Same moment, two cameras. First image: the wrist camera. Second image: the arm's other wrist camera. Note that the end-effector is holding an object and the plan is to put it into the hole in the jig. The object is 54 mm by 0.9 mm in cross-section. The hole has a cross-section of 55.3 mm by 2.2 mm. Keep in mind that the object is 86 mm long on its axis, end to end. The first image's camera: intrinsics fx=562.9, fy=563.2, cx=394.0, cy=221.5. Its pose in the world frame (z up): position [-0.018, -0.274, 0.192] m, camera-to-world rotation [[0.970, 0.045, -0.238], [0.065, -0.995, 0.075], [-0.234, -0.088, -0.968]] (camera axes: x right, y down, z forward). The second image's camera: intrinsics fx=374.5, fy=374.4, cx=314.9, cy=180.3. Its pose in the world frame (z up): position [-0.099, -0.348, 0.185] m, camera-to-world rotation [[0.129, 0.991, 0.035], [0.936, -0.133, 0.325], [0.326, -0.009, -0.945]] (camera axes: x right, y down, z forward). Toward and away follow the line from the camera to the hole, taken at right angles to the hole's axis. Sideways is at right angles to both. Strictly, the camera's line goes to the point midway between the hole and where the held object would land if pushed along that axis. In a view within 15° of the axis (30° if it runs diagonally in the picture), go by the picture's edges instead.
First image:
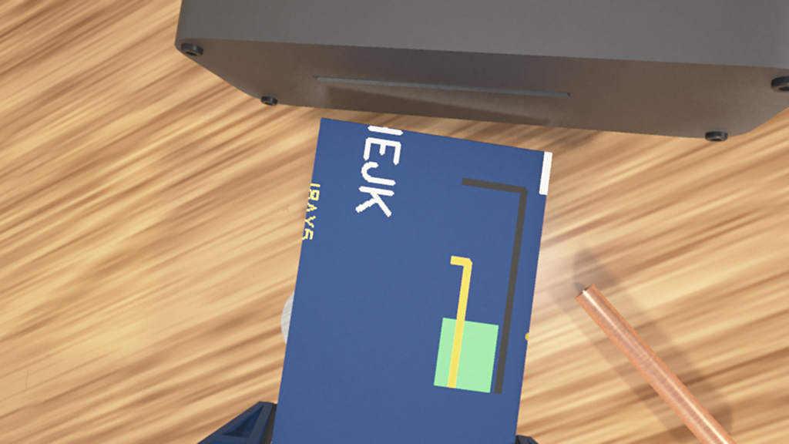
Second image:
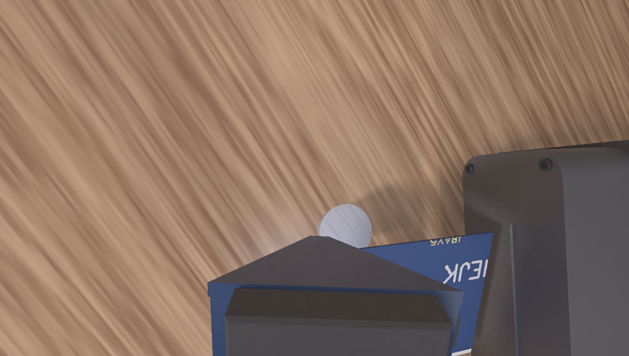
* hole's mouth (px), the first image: (434, 86)
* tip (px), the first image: (437, 135)
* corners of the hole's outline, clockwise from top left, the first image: (315, 76), (566, 93), (565, 96), (318, 79)
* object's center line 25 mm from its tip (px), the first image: (422, 242)
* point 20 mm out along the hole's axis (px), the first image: (421, 176)
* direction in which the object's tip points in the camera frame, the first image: [0.14, -0.99, 0.06]
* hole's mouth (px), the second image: (516, 296)
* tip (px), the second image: (481, 294)
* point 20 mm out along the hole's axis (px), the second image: (474, 305)
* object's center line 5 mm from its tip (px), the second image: (471, 296)
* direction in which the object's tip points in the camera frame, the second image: [0.94, -0.05, 0.33]
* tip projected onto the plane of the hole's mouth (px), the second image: (498, 291)
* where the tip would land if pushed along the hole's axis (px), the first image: (442, 98)
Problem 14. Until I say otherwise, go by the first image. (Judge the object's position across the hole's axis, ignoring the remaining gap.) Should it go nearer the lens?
Yes
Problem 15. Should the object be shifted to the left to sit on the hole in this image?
Yes
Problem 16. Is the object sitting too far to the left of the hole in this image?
No
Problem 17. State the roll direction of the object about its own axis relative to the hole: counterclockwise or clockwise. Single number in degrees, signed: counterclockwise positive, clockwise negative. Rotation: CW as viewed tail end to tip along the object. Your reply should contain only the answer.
-16.5
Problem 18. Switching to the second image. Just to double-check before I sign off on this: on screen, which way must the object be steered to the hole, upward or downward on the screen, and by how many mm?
Downward, 3.3 mm
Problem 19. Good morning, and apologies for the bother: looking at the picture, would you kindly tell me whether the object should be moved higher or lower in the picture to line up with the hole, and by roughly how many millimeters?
Lower, by 3.3 mm
